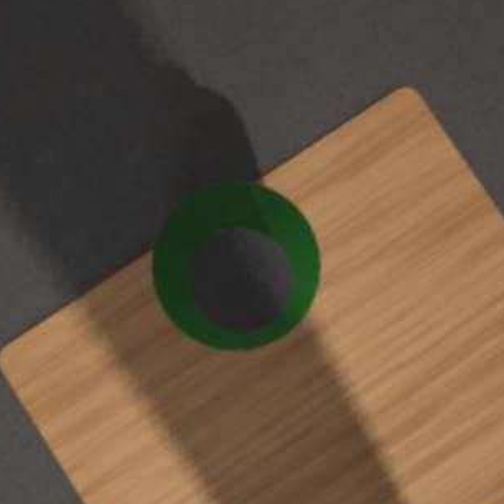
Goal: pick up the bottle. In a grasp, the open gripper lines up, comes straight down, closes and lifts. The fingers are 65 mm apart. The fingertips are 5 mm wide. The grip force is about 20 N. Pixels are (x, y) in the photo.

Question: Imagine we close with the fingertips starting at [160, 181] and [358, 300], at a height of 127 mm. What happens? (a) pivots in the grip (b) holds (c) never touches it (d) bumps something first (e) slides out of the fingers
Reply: e
